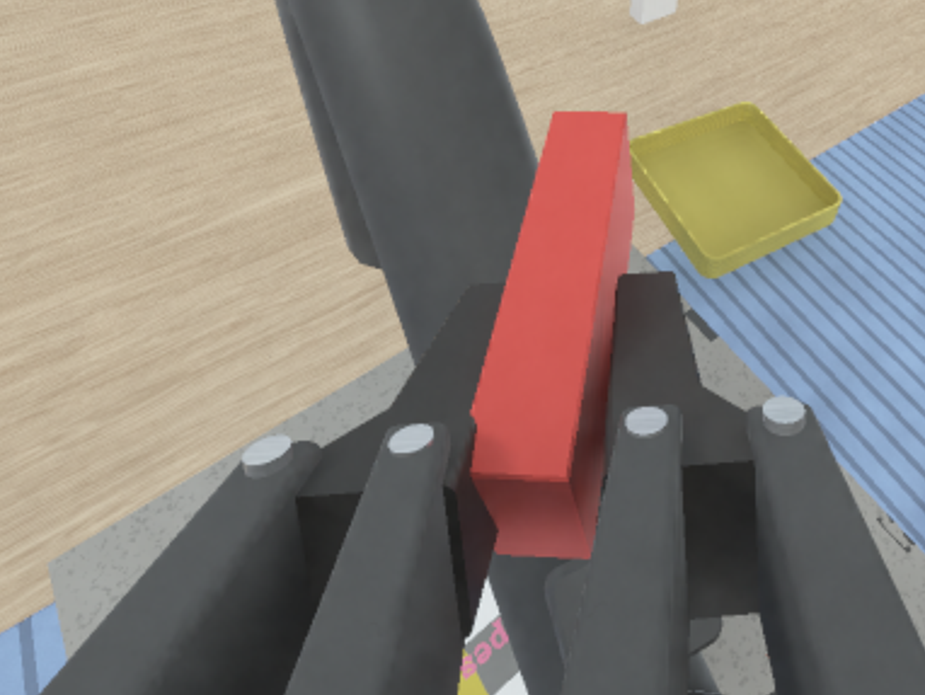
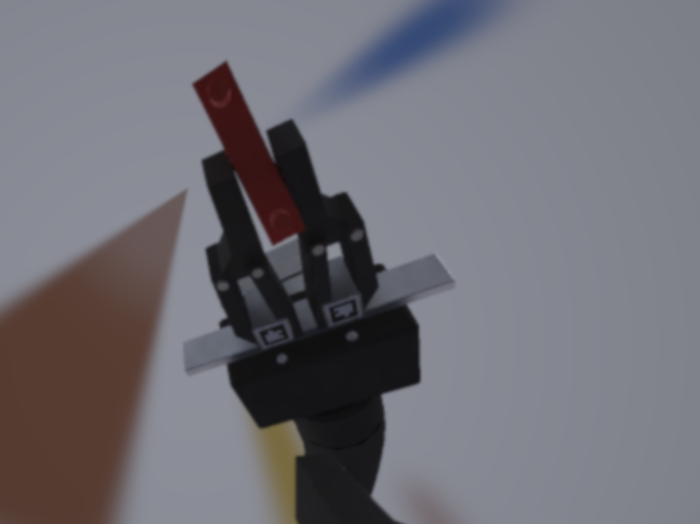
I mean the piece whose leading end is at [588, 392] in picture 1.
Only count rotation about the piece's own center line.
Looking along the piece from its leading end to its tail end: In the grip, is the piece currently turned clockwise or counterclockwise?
Counterclockwise
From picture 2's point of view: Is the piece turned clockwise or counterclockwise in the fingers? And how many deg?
Counterclockwise, 7 degrees
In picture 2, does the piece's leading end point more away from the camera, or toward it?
Toward
